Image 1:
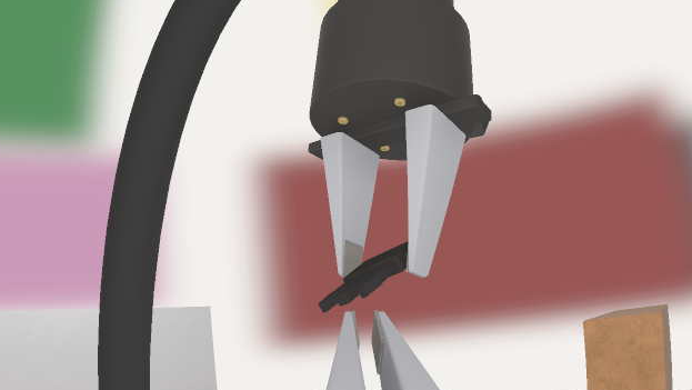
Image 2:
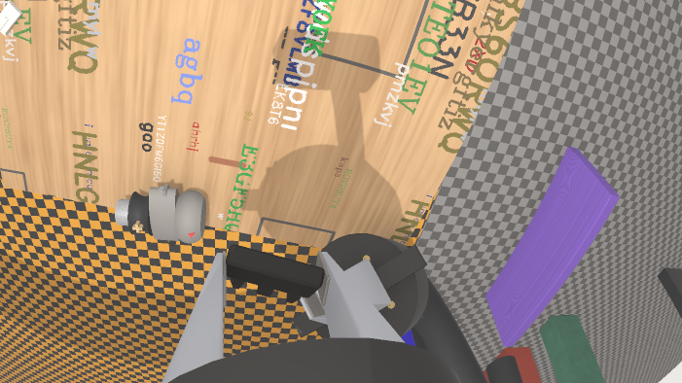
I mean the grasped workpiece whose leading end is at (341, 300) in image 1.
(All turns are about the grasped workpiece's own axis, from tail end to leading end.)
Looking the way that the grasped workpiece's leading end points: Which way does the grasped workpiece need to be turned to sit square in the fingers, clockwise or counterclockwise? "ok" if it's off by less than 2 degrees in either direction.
Counterclockwise
